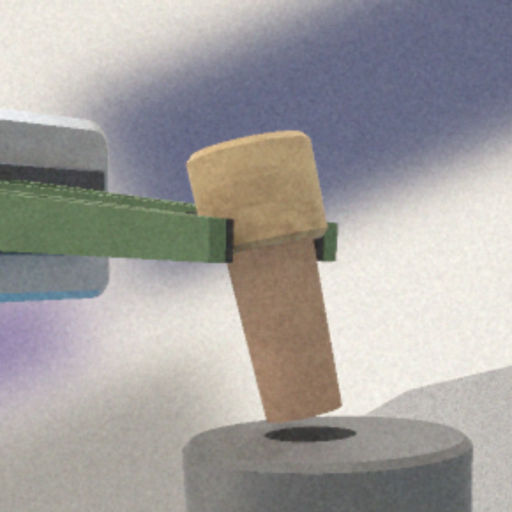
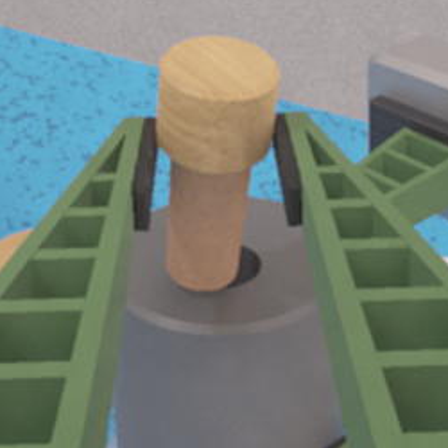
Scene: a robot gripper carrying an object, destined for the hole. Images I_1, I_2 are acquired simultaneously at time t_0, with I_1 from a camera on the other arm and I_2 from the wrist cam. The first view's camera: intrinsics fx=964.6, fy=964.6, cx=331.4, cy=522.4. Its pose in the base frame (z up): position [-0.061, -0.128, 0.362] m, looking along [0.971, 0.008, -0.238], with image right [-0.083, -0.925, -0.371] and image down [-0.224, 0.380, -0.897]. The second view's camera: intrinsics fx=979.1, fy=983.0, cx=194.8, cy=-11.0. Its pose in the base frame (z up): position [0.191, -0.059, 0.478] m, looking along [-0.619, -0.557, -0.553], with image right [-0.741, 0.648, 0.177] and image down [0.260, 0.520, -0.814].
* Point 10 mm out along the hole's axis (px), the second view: (219,215)
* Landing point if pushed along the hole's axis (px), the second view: (202,277)
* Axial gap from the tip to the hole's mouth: 2.5 mm
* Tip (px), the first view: (304,413)
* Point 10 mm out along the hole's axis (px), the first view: (308,369)
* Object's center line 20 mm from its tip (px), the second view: (210,173)
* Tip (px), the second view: (201,265)
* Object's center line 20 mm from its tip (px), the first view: (277,288)
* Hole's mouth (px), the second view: (221,264)
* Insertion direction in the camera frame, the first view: [0.02, 0.97, 0.26]
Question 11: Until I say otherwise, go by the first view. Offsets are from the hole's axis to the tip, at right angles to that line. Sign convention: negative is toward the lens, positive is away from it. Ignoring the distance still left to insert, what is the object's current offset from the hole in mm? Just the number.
5.1
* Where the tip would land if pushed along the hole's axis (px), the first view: (304,428)
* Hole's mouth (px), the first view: (310,433)
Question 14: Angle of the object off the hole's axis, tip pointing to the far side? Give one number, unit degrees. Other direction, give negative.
-1
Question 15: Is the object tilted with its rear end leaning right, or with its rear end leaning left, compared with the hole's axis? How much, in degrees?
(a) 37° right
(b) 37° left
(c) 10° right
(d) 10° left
d
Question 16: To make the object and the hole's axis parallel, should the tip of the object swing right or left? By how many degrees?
10° left
